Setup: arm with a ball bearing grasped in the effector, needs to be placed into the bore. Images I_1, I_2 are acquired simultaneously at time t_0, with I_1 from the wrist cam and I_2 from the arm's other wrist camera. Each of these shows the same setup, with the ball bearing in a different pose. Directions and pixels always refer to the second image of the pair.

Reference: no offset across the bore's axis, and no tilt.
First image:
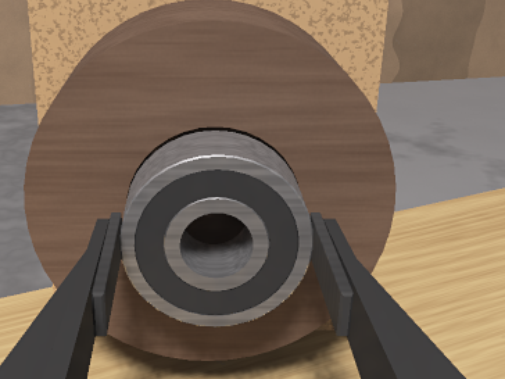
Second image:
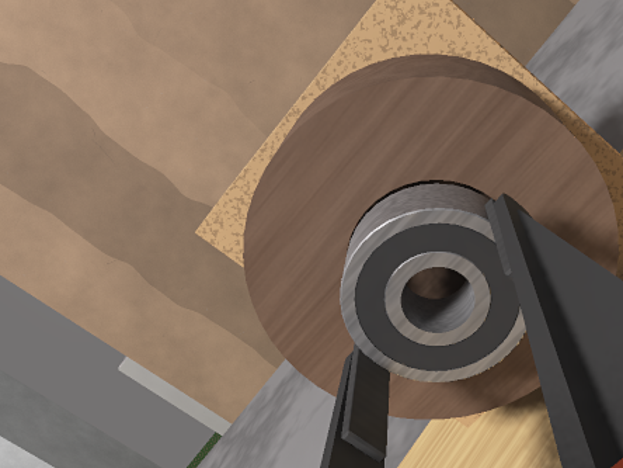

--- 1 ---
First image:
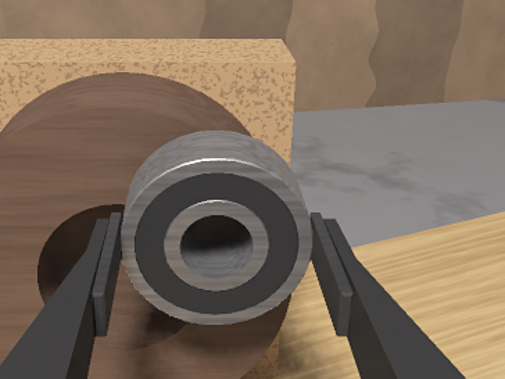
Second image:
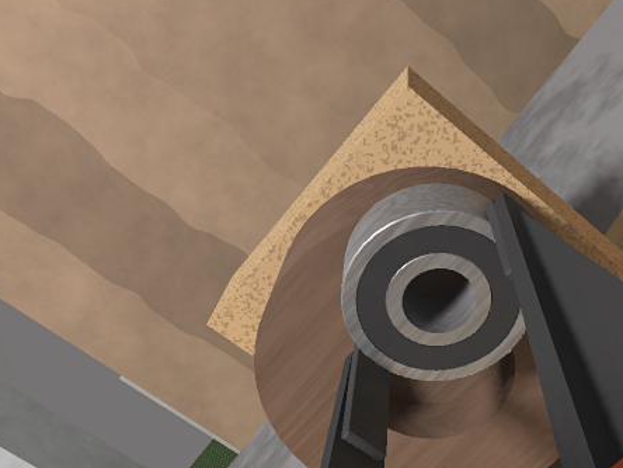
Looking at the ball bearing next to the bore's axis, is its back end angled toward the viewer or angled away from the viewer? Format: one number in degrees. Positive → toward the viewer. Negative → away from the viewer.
-2
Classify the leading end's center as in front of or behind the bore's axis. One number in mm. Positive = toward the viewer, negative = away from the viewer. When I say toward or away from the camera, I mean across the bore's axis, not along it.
30
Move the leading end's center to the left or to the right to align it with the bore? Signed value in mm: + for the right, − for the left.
-2
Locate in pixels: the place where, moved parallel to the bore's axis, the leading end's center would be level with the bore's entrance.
(433, 262)

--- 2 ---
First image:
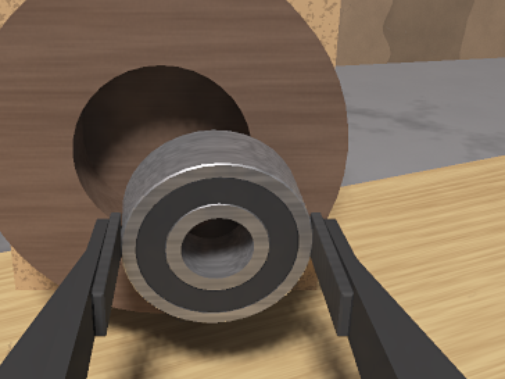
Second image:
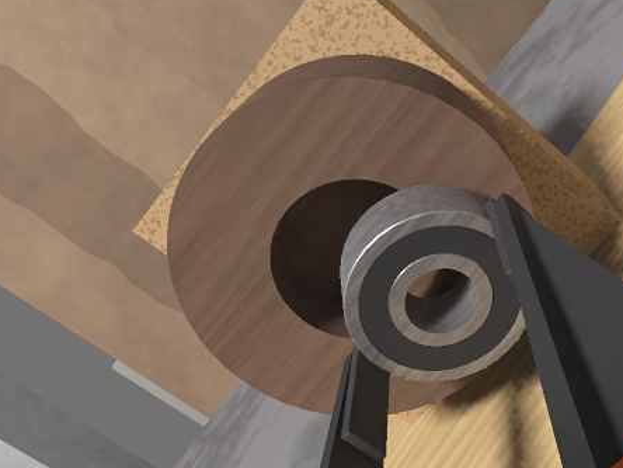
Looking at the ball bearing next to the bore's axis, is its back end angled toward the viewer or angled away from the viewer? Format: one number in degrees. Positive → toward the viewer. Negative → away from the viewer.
-1
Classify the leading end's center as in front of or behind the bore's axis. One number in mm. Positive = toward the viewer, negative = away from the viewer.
1
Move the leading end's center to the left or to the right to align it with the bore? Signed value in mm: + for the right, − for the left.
-17
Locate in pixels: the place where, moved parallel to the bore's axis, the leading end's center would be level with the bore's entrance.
(429, 261)

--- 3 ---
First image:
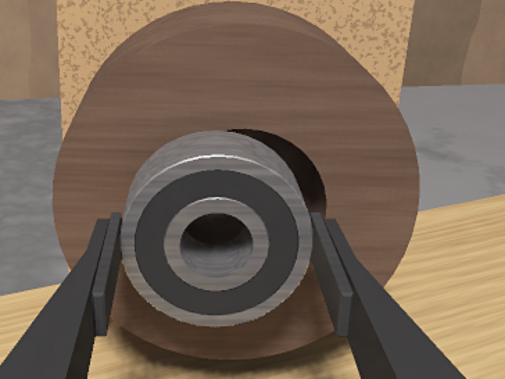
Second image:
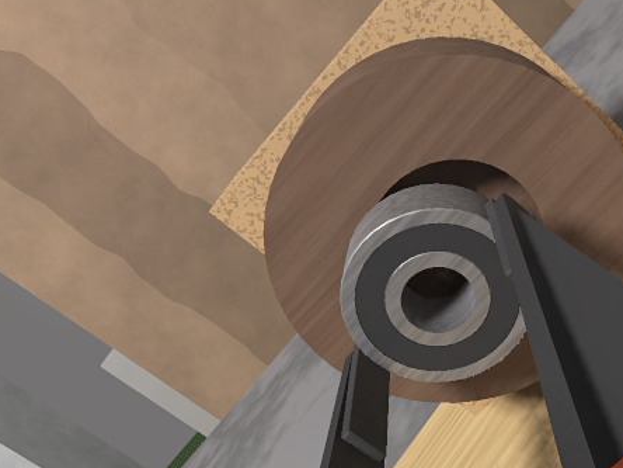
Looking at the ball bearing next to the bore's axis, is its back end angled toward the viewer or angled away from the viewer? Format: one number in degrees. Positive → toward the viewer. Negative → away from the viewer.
0
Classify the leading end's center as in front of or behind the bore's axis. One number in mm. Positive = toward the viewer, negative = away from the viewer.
-3
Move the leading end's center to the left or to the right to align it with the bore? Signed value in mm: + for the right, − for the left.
5
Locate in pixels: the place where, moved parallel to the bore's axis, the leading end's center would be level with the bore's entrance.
(434, 261)
